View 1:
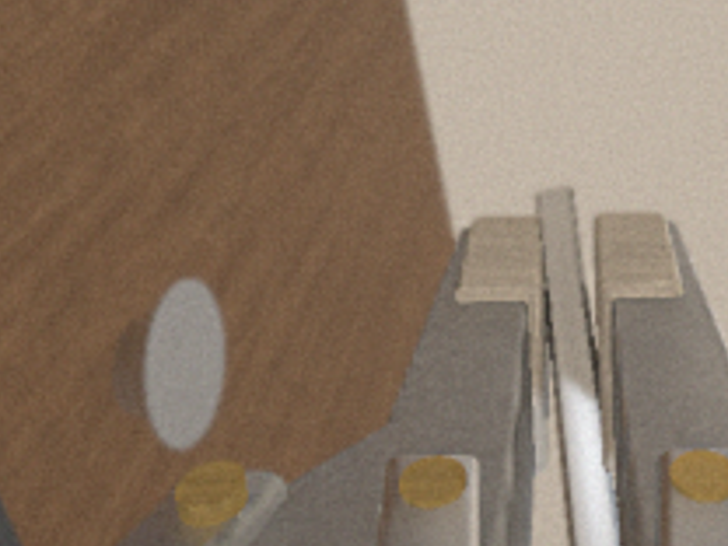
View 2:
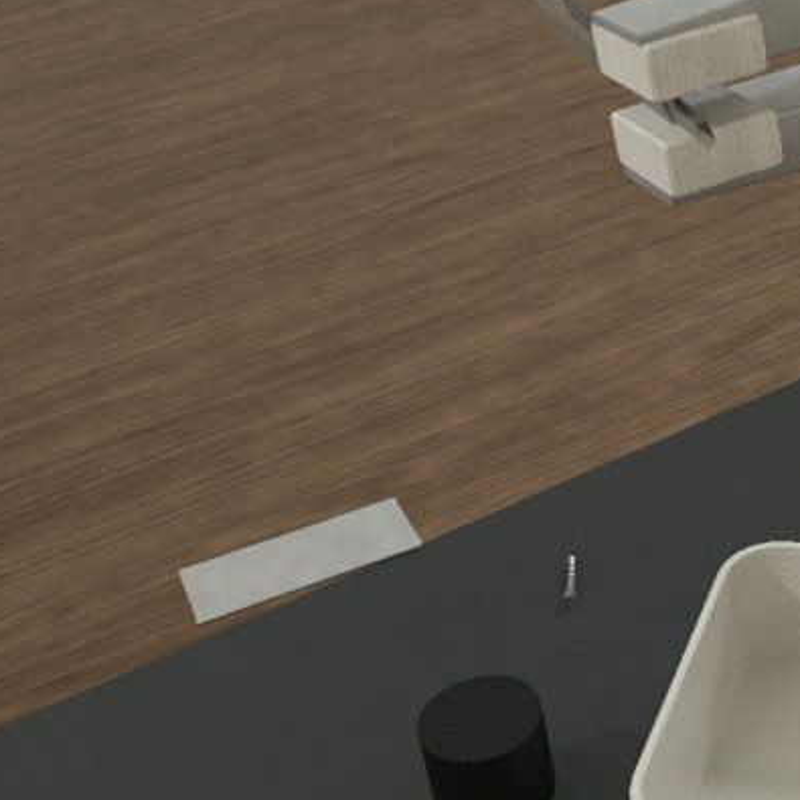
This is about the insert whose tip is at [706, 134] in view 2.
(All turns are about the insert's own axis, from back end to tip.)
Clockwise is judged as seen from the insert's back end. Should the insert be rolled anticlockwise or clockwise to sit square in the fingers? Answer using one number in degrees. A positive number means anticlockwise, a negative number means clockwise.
17
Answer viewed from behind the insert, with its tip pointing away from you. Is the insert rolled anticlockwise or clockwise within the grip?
Clockwise
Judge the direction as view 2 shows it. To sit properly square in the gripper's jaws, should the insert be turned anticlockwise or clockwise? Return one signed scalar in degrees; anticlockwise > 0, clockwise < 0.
-17
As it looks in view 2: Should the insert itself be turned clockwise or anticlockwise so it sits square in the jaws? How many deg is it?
Clockwise, 17 deg
